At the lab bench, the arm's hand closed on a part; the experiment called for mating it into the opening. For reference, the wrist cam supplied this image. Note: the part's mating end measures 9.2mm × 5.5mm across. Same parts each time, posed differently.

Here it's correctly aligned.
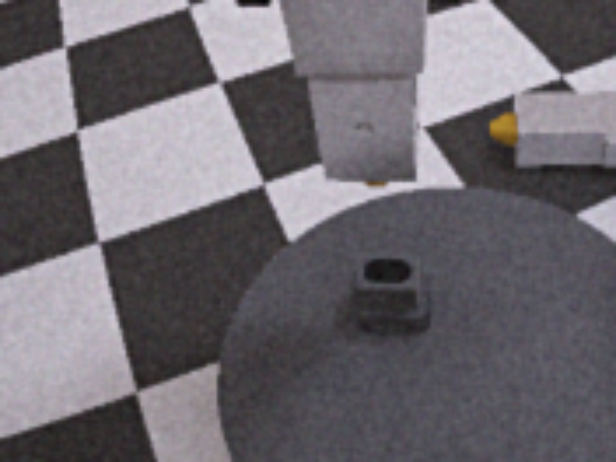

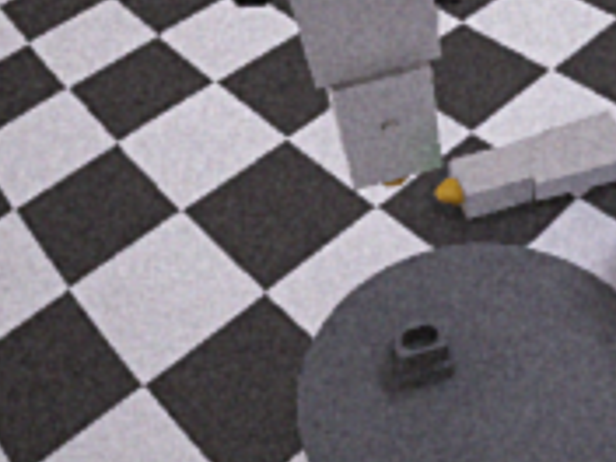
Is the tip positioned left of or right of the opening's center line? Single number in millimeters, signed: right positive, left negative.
-2
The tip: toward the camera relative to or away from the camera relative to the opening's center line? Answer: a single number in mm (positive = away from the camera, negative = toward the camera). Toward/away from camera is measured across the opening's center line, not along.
-9
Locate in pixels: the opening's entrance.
(419,337)

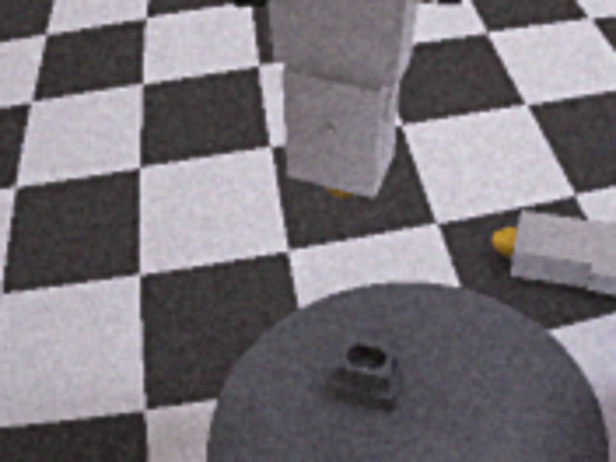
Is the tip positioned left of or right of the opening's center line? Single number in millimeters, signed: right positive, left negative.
-2
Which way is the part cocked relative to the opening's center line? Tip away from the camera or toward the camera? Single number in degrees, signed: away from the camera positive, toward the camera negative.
-2
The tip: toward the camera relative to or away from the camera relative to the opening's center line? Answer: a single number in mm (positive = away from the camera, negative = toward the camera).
-4
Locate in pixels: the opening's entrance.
(366,356)

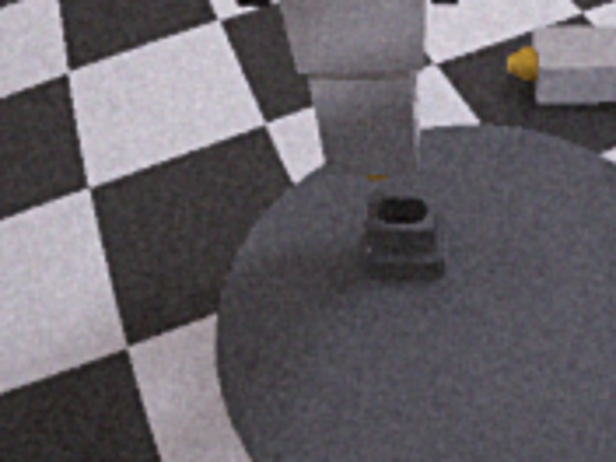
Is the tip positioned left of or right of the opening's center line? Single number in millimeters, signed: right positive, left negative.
-4
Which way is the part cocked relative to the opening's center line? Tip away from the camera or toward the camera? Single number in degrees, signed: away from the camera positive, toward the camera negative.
0
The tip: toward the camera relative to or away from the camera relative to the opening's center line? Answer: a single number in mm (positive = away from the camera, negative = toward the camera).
2
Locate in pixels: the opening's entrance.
(401,210)

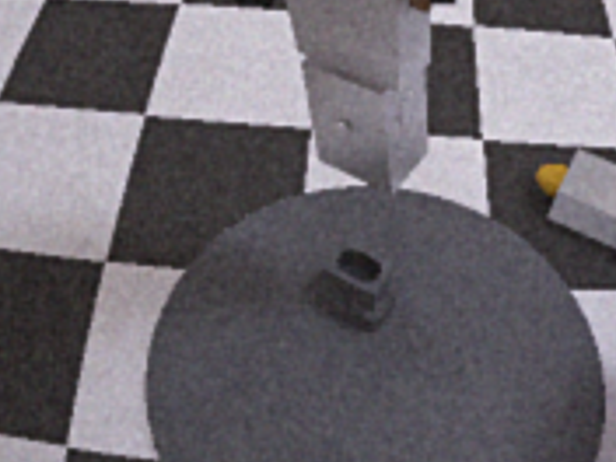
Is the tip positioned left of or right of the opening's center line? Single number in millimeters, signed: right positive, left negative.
2
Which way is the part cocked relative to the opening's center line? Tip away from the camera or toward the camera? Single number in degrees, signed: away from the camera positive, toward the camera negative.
-5
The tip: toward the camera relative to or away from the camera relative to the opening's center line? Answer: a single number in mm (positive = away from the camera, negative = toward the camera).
0
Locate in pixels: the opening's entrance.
(358,265)

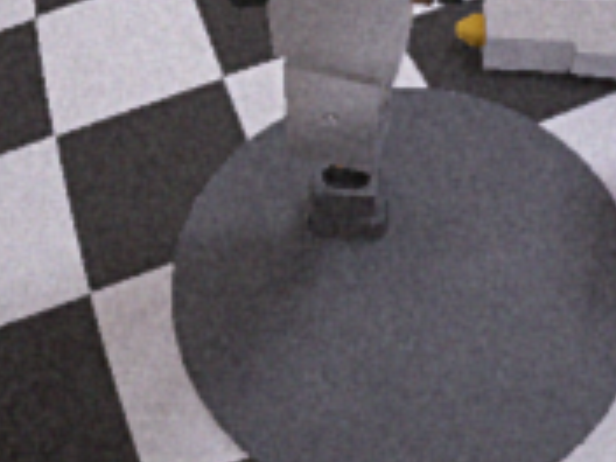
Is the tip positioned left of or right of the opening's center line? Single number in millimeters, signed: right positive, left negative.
-1
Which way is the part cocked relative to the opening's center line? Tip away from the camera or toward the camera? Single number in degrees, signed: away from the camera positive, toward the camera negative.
-2
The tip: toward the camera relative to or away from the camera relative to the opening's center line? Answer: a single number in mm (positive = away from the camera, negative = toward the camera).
-5
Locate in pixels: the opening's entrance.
(345,176)

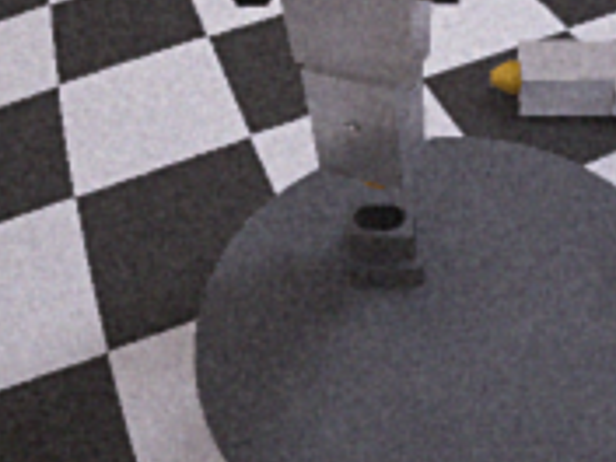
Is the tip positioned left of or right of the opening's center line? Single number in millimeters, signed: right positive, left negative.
0
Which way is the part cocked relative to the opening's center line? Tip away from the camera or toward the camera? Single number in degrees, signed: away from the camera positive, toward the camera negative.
0
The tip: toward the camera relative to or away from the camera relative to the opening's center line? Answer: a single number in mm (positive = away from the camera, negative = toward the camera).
0
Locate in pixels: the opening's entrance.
(380,216)

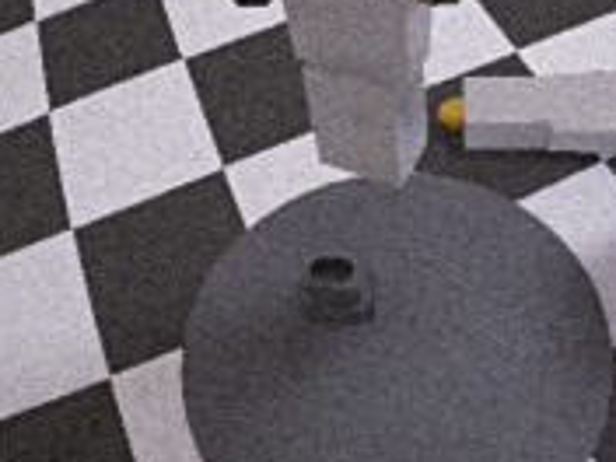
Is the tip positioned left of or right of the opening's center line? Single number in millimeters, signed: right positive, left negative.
13
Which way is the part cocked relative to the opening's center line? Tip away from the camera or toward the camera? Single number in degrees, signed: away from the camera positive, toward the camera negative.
-6
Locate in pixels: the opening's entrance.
(331,269)
